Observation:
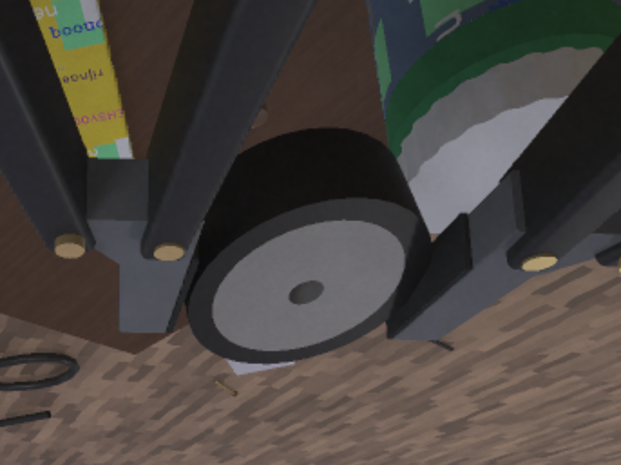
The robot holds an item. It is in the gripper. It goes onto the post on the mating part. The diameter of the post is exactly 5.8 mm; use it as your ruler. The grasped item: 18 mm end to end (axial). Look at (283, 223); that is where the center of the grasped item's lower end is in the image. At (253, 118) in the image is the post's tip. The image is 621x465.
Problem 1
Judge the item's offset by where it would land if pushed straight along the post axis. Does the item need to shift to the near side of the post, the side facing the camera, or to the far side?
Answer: far
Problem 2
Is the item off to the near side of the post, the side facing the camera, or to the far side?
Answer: near
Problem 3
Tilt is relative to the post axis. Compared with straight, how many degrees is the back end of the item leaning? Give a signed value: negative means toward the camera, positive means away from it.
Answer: -9°
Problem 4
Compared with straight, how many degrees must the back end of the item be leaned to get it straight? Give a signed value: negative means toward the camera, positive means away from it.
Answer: +9°
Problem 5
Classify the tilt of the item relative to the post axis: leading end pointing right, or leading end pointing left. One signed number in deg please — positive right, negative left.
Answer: -8
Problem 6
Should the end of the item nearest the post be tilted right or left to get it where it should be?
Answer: right
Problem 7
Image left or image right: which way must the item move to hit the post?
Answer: Image left
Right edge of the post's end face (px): (267, 115)
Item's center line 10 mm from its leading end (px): (296, 262)
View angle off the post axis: 49°
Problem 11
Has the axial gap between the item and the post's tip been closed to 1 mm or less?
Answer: No
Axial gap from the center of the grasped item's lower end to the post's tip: 28 mm
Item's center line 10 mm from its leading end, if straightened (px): (288, 268)
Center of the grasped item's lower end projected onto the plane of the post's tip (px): (271, 107)
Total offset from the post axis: 4 mm
